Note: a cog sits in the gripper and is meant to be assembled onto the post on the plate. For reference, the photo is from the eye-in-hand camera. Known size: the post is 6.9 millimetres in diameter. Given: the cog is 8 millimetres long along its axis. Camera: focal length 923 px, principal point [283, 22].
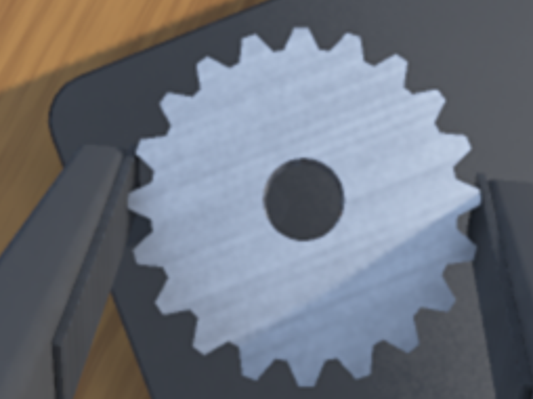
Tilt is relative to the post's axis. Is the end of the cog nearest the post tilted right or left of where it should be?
right

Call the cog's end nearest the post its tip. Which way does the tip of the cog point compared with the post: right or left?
Right

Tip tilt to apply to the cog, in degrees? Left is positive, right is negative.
+4°

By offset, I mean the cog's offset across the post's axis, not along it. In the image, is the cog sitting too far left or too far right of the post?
Right

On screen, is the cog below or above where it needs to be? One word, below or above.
above

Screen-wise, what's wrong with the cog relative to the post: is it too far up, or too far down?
It's too far up on the screen.

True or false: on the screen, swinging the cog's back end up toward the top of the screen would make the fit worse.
True

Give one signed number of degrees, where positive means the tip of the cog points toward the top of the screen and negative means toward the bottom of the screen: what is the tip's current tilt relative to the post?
-5

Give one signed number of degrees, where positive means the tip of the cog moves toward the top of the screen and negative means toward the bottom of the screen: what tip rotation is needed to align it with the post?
5
